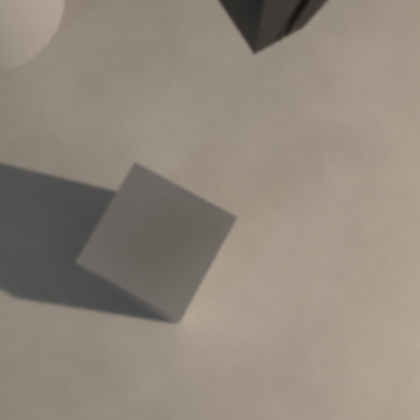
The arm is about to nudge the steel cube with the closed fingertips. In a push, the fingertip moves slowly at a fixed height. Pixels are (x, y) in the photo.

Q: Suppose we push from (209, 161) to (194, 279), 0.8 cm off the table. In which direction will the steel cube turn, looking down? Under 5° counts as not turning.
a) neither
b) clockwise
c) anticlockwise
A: b
